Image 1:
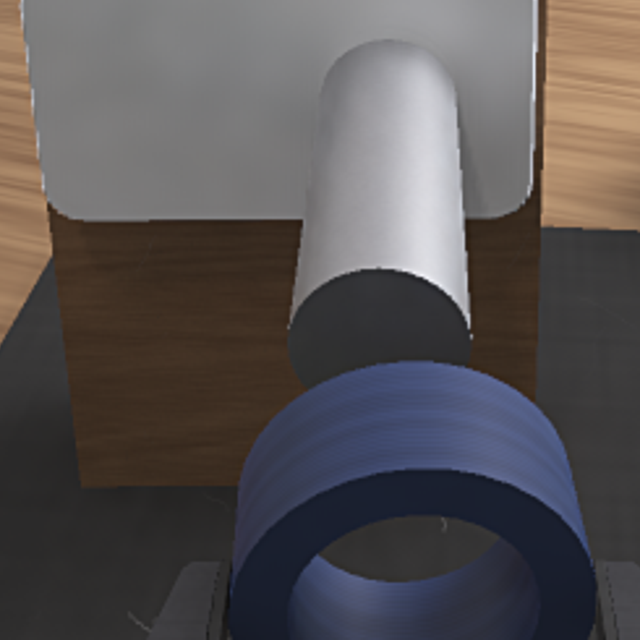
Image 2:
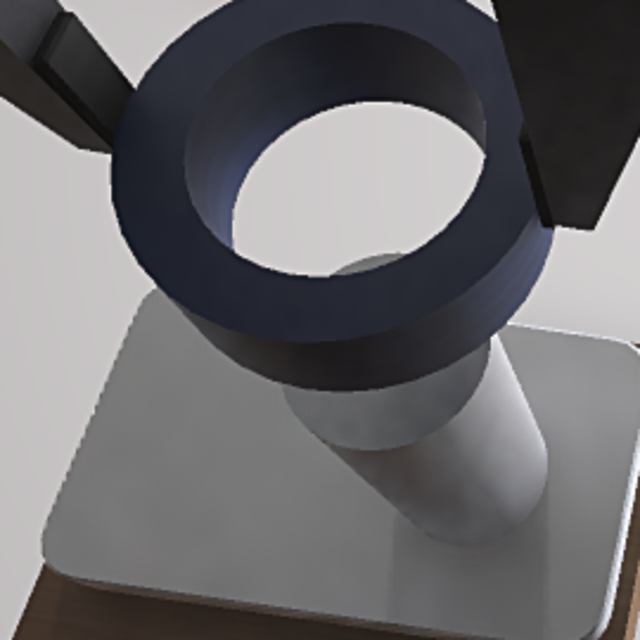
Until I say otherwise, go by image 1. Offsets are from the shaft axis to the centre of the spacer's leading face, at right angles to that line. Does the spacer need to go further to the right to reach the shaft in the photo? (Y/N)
N

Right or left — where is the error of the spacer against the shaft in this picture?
Right

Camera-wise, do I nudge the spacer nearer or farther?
farther

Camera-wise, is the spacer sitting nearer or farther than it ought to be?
nearer

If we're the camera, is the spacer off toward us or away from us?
toward us

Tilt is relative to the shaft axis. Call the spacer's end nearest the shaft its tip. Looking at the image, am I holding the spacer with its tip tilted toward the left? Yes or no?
Yes

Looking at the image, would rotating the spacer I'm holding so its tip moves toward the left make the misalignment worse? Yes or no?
Yes

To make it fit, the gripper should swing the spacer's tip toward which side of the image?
Right
